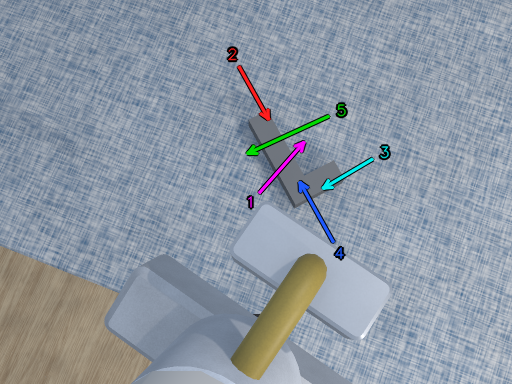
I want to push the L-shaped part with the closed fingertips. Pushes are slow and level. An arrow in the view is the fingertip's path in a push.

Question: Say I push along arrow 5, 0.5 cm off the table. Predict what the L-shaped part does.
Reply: It slides, and turns counterclockwise by about 45° (seen from above).

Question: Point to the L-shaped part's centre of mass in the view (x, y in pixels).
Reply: (291, 164)
